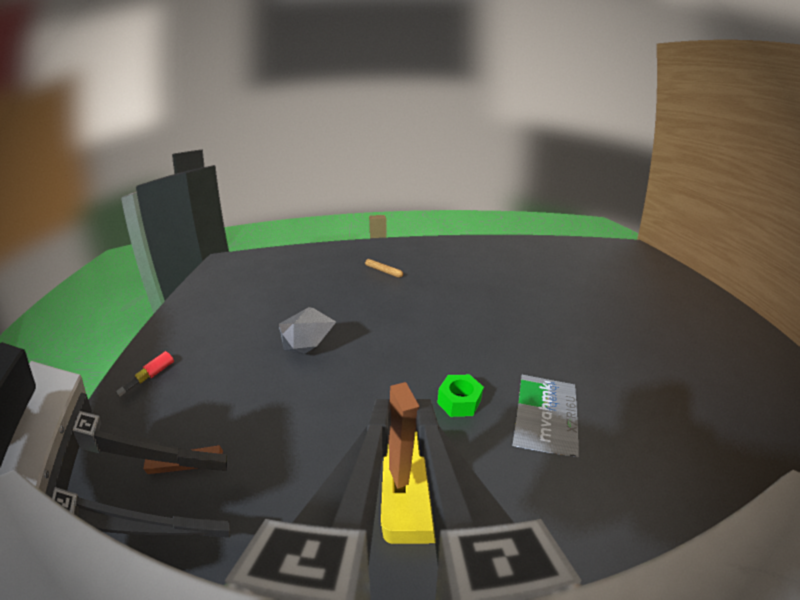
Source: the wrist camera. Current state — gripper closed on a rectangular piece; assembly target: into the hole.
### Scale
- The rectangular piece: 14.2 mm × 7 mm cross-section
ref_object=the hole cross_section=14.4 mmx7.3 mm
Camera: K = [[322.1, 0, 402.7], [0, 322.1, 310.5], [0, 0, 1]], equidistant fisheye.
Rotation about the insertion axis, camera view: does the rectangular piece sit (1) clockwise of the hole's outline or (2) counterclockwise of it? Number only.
2
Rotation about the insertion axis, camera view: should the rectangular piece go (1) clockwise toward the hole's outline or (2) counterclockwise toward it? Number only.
1
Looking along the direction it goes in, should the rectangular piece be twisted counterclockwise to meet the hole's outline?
No.
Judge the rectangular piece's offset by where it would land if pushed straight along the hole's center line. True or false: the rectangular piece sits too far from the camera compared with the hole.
False
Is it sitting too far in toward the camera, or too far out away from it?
Too far in toward the camera
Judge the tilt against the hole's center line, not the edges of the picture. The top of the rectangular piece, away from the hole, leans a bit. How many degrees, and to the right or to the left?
2° to the right
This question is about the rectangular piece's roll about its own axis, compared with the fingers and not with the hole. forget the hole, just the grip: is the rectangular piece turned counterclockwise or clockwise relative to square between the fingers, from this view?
counterclockwise
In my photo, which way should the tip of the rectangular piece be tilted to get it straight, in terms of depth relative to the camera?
Toward the camera
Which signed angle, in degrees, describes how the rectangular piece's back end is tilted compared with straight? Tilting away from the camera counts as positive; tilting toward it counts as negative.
-3°
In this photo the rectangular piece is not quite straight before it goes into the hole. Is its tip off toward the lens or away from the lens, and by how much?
Away from the lens, 3°
